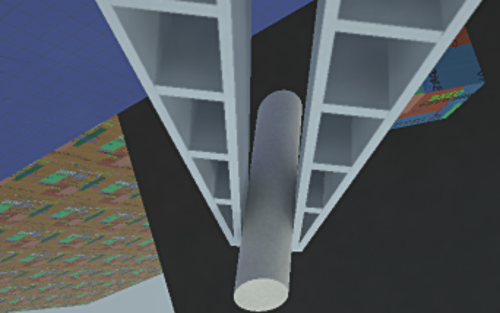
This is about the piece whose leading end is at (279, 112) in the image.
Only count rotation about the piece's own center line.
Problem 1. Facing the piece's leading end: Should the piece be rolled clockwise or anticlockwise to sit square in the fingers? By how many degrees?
clockwise, 18 degrees
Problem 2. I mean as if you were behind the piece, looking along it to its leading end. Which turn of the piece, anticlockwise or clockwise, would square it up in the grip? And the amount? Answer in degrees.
anticlockwise, 18 degrees
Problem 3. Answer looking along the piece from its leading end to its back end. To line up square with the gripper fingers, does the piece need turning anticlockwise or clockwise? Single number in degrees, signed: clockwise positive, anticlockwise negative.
18
